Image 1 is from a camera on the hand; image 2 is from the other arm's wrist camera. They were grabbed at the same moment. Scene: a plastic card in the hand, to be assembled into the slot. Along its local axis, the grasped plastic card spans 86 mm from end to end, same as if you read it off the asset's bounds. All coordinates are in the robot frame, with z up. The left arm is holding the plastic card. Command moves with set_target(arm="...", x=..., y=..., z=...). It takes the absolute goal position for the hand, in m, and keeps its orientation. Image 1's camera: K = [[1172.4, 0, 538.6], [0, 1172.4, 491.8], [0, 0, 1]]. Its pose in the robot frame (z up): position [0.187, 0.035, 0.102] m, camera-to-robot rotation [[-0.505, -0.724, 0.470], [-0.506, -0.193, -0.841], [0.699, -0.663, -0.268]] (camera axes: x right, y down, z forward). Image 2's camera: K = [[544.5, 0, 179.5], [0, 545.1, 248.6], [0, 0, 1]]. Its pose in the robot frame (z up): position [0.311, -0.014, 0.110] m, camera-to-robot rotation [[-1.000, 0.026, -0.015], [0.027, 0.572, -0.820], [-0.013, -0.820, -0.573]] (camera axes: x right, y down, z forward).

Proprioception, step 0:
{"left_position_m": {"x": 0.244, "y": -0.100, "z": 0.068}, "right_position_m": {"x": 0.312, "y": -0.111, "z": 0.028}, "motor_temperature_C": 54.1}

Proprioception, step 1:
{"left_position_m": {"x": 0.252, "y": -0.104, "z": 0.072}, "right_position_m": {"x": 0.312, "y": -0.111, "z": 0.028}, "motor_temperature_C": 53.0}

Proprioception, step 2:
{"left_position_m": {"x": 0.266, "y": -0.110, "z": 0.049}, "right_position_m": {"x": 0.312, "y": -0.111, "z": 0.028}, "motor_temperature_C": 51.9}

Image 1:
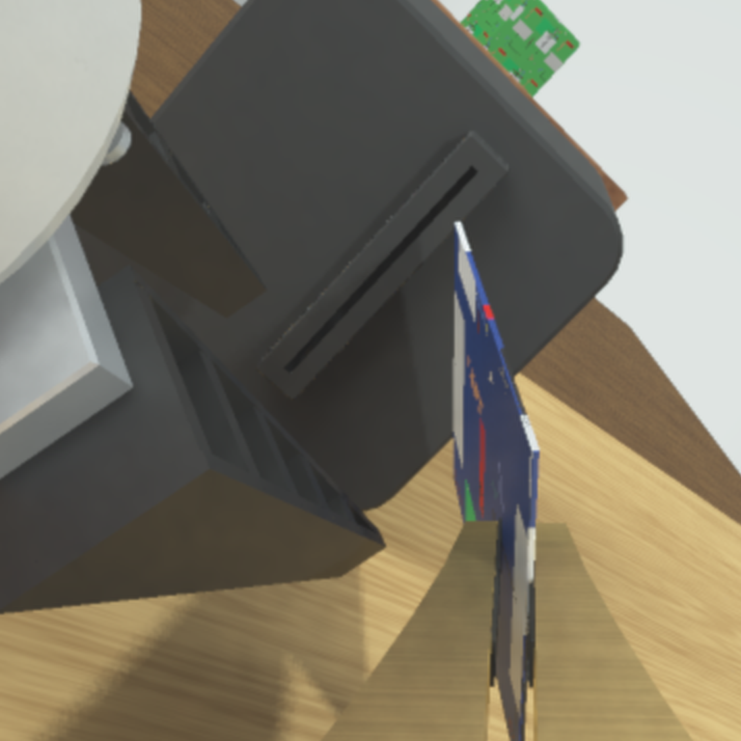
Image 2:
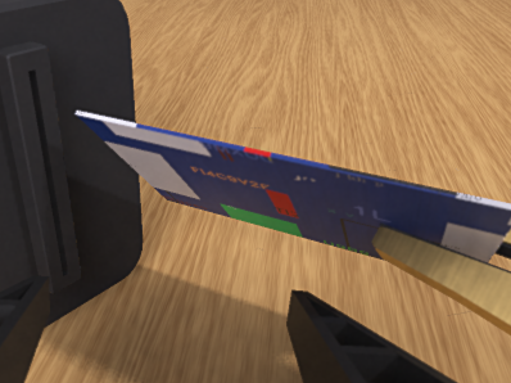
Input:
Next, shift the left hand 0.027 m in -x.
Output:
set_target(arm="left", x=0.239, y=-0.110, z=0.049)
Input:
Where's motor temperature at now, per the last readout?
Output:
51.9 C
